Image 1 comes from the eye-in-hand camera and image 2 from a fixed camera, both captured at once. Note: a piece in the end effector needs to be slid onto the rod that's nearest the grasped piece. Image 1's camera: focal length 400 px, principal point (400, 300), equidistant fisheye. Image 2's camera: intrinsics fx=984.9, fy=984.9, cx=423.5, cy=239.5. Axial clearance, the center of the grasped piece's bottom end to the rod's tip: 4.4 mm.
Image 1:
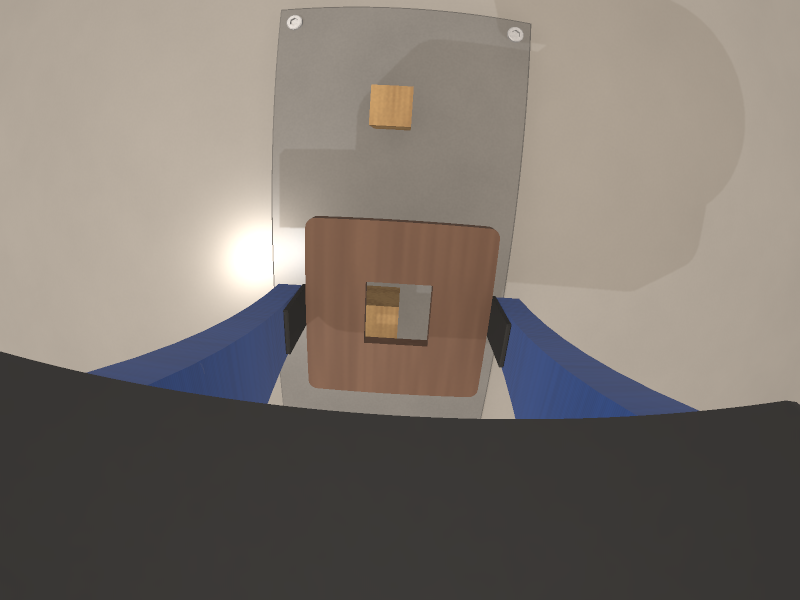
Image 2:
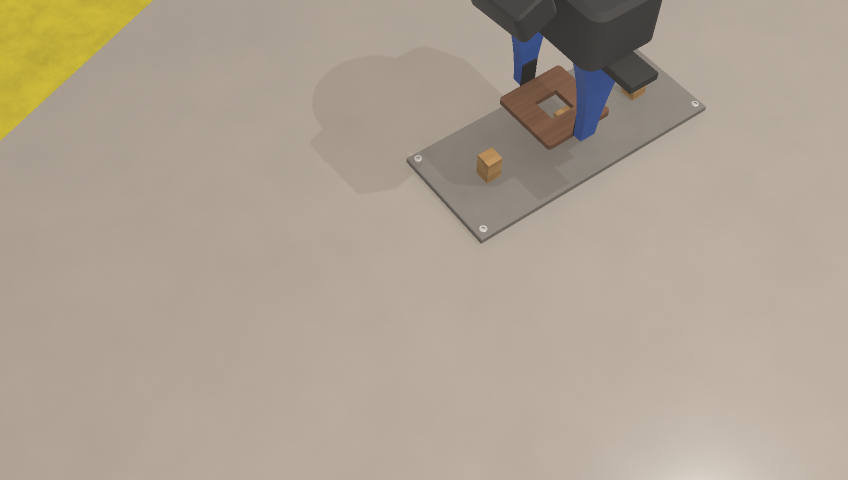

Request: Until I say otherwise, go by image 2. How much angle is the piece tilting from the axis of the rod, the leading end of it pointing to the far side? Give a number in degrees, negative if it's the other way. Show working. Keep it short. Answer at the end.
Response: Leading end at (553, 108)
10 mm back along its center line: (555, 98)
If it were straight, that would be at (555, 98)
The difference has a component of 0.2 px to the near side
At about 1.14 px/mm, that's 0.2 / 1.14 = 0.2 mm
Its rear end leans asin(0.2 / 10) = 1° that way, so its leading end points to the far side
Final answer: 1
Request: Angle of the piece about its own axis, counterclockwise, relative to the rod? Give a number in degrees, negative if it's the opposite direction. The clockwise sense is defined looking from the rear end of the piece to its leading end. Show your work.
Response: Across its leading end, its midline runs from (528, 85) to (579, 132)
Matched to the rod, that would run from (528, 85) to (579, 132)
So it's rolled about 0°
Final answer: 0
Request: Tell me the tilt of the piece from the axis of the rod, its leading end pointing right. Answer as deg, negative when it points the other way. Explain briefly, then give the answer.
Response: Leading end at (553, 108)
10 mm back along its center line: (555, 98)
If it were straight, that would be at (555, 98)
The difference has a component of 0.3 px left
At about 1.57 px/mm, that's 0.3 / 1.57 = 0.2 mm
Its rear end leans asin(0.2 / 10) = 1° that way, so its leading end points right
Final answer: 1
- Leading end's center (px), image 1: (397, 309)
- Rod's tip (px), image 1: (379, 323)
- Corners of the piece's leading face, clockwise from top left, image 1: (309, 215), (497, 227), (474, 390), (311, 380)
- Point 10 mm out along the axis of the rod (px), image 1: (376, 338)
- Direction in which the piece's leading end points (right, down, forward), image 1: [0.01, -0.34, 0.94]
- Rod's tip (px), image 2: (566, 114)
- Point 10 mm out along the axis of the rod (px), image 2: (568, 103)
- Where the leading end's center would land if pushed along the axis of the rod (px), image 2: (553, 113)
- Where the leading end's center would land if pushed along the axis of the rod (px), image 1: (398, 303)
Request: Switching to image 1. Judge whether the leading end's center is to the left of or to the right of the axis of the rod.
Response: Right
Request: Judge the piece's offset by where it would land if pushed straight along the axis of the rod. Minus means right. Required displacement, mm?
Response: 5.0 mm
